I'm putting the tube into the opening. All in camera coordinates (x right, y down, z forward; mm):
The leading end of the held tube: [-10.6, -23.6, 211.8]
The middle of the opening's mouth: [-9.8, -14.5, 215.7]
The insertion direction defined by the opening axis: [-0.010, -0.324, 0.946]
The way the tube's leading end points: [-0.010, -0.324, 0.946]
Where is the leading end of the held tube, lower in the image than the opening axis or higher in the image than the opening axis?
higher
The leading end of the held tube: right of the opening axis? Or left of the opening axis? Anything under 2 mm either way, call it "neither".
neither
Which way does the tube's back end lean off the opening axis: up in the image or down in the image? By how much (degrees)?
0 degrees
